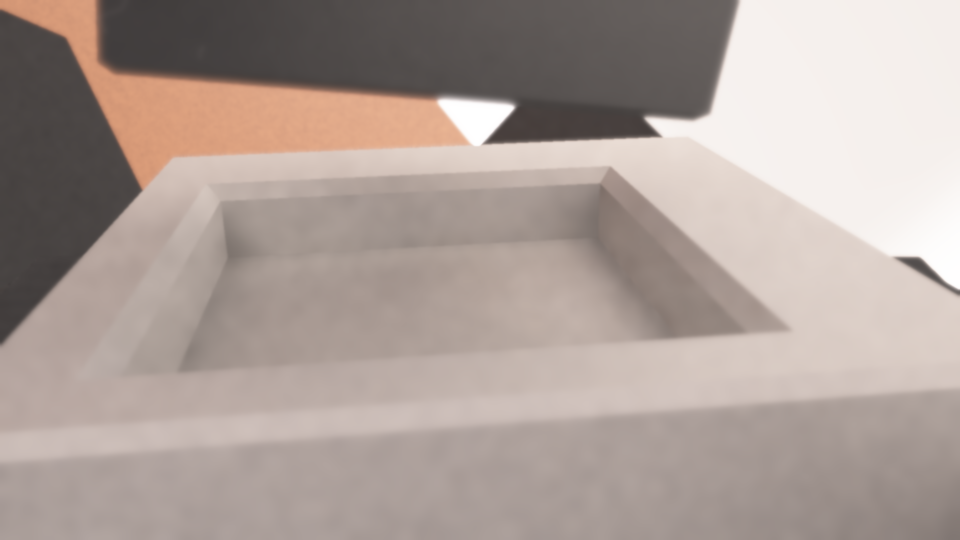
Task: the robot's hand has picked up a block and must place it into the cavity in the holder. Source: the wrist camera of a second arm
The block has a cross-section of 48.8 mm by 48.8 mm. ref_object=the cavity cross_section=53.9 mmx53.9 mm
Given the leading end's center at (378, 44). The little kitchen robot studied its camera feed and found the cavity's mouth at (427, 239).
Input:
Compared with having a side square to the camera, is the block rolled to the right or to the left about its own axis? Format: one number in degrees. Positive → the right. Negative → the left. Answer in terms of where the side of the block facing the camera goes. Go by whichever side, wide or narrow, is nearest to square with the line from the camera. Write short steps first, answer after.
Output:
Across its leading end, its midline runs from (131, 19) to (584, 65)
Square to the camera, that would run from (140, 11) to (599, 75)
So it's rolled about 12° to the right
Answer: 12
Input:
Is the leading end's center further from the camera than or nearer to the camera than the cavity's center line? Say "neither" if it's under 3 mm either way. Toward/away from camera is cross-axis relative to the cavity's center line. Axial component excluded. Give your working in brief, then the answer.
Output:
Leading end at (378, 44), cavity at (427, 239)
Gap along the axis ≈ 21.3 mm
Pushed straight in, it lands at (389, 240)
Its miss has a component of 0.1 px nearer to the camera
Scale that way ≈ 2.89 px/mm
Offset = 0.1 / 2.89 = 0.0 mm
Answer: neither
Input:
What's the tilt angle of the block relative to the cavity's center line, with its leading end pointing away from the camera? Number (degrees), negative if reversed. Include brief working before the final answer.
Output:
If it were straight, the block would be seen about 84° from end-on
It's seen about 81° from end-on
Its back end leans 84 - 81 = 3° nearer to the camera, so its leading end points further from the camera
Answer: 3
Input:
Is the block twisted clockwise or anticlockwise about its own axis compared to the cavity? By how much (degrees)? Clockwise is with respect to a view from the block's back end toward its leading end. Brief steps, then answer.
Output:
Across its leading end, its midline runs from (131, 19) to (584, 65)
Matched to the cavity, that would run from (138, 12) to (597, 73)
So it's rolled about 11° anticlockwise
Answer: 11° anticlockwise
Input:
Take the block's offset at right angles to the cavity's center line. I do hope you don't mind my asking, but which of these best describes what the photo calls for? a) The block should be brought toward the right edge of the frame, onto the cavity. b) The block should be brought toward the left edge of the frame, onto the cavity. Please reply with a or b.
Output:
a
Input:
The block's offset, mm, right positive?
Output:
-4.2 mm
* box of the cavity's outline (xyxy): [109, 169, 760, 366]
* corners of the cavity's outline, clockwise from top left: (218, 186), (600, 169), (760, 322), (109, 366)
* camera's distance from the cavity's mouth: 9.5 cm
